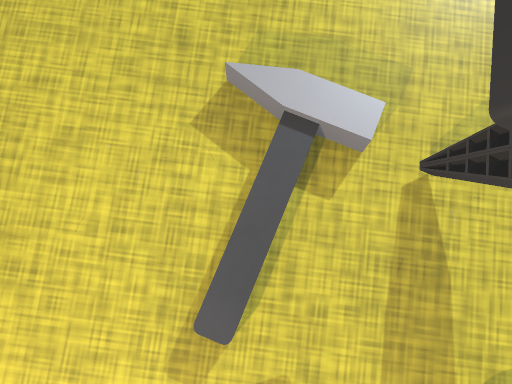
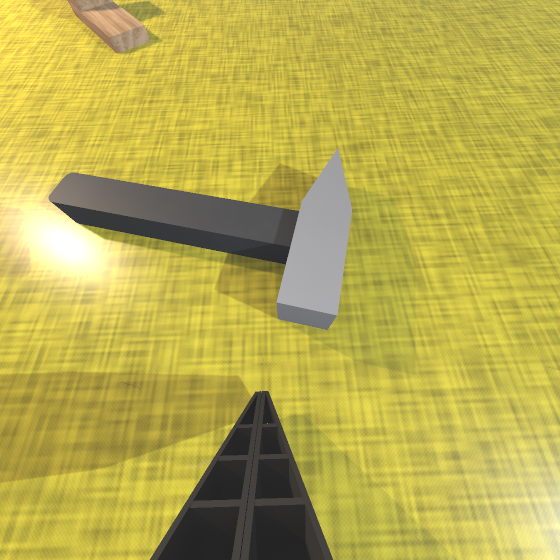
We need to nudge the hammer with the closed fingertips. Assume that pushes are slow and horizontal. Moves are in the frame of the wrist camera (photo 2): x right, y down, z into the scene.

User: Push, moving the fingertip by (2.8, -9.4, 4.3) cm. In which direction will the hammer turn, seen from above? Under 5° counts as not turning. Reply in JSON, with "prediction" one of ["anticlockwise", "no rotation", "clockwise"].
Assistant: {"prediction": "no rotation"}

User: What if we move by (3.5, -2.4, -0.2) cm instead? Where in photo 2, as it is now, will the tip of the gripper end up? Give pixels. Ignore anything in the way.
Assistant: (340, 353)

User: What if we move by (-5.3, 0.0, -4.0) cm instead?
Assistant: (68, 475)
